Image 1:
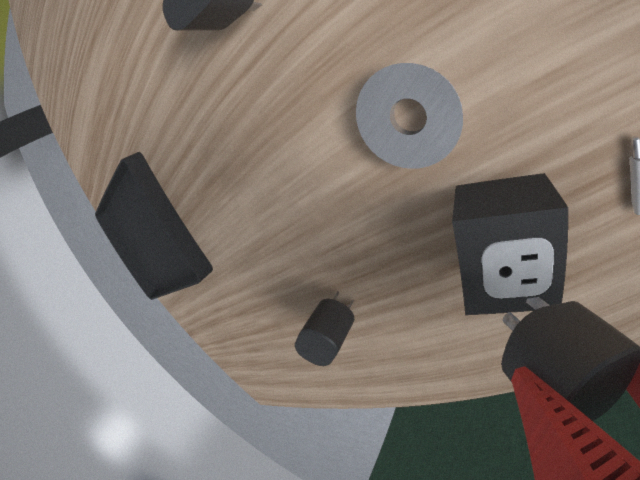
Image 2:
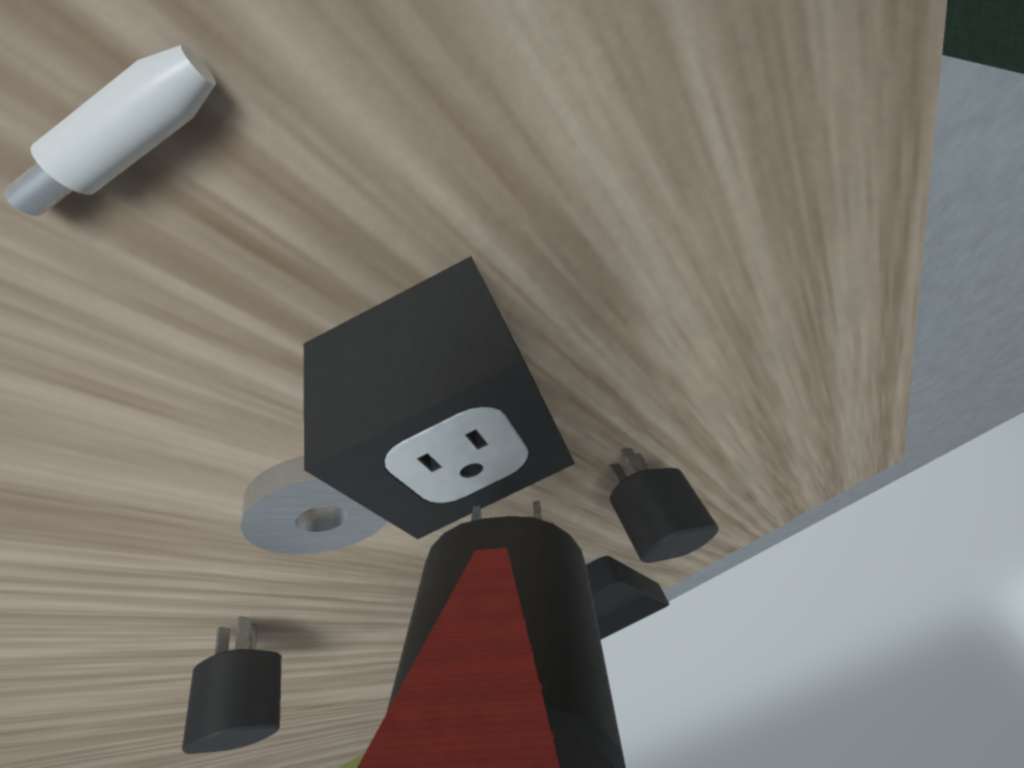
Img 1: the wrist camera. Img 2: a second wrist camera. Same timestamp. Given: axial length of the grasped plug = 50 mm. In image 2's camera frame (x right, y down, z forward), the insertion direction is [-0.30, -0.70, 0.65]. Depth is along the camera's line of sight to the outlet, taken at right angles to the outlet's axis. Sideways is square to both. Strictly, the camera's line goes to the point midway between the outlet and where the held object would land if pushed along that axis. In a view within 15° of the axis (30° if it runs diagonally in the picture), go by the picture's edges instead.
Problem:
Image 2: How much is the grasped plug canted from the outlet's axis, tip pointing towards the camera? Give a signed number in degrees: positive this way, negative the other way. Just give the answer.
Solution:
-28

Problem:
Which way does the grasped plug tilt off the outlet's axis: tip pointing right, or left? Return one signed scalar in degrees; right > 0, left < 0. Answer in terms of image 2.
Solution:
14

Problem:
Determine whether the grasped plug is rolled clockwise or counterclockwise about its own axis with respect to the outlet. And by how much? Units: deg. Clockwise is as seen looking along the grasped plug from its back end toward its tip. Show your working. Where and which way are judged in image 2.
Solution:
Across its tip, its midline runs from (478, 536) to (543, 531)
Matched to the outlet, that would run from (481, 544) to (541, 523)
So it's rolled about 17° clockwise
Answer: clockwise, 17 degrees
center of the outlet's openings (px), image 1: (518, 270)
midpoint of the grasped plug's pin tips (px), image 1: (518, 315)
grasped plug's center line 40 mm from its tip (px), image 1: (584, 376)
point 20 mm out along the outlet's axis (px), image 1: (522, 301)
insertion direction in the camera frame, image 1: [0.40, -0.50, 0.76]
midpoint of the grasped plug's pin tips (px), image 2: (511, 533)
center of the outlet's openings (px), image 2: (462, 460)
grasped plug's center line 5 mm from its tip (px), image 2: (510, 550)
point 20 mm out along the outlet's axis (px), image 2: (483, 534)
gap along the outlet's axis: 21.8 mm
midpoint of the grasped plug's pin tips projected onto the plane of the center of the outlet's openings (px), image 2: (484, 454)
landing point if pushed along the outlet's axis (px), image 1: (514, 281)
